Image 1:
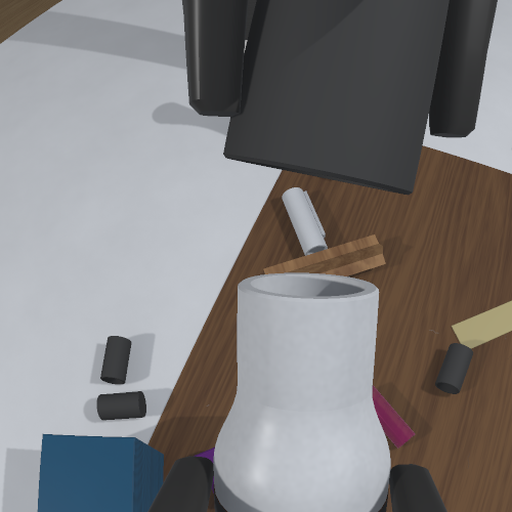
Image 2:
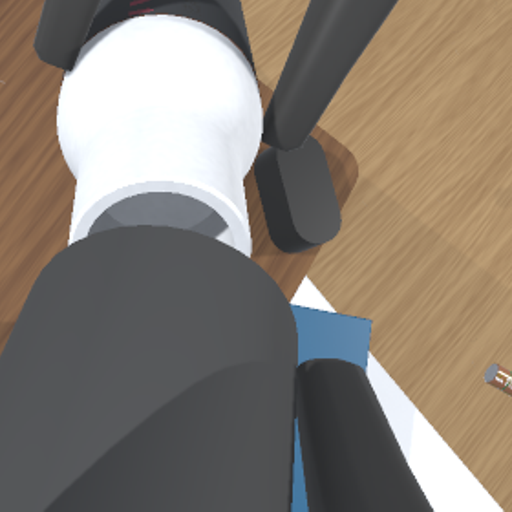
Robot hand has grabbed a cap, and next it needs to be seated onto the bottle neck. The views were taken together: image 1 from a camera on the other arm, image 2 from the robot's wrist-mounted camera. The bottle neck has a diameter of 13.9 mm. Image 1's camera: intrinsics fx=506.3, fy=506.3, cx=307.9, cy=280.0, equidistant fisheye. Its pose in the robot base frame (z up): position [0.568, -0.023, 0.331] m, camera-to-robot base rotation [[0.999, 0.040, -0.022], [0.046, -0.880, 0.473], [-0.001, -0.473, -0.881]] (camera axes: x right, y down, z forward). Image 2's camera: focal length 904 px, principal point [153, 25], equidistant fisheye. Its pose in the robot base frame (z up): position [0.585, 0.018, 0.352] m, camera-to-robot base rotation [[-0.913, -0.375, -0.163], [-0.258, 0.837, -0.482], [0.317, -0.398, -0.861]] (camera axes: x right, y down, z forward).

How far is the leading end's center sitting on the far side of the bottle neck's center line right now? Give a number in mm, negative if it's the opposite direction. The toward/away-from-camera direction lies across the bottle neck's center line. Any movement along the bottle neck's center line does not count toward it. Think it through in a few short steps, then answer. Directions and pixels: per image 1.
Image 1: leading end at [317, 175], bottle neck at [308, 284]
Image 2: leading end at [160, 337], bottle neck at [159, 252]
Let g be the gap along the axis, d the offset away from image 1's camera, and s the offset to the right in image 1
s ≈ 0.5 mm
In image 1 it looks 10.2 mm out along the axis: 0.98 g + 0.18 d = 10.2
In image 2 it looks 5.6 mm out along the axis: 0.62 g + 0.72 d - 0.31 s = 5.6
Solving: g = 10.6 mm, d = -1.2 mm
So: -1.2
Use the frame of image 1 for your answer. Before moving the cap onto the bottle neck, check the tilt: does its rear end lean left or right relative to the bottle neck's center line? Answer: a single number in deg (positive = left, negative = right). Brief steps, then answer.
Leading end at [317, 175]
10 mm back along its center line: [338, 73]
If it were straight, that would be at [321, 71]
The difference has a component of 17.3 px right
At about 10.65 px/mm, that's 17.3 / 10.65 = 1.6 mm
Its rear end leans asin(1.6 / 10) = 9° that way, so its leading end points left
So: -9
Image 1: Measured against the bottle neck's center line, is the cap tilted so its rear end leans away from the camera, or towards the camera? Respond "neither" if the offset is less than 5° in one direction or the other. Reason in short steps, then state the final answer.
Leading end at [317, 175]
10 mm back along its center line: [338, 73]
If it were straight, that would be at [321, 71]
The difference has a component of 0.3 px towards the camera
At about 2.41 px/mm, that's 0.3 / 2.41 = 0.1 mm
Its rear end leans asin(0.1 / 10) = 1° that way, so its leading end points away from the camera
So: neither
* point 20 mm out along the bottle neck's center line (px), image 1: [315, 79]
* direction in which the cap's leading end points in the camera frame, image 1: [-0.20, 0.96, 0.19]
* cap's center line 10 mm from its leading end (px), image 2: [134, 445]
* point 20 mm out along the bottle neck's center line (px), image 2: [159, 460]
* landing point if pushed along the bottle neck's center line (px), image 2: [160, 239]
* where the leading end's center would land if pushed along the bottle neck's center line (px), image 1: [313, 286]
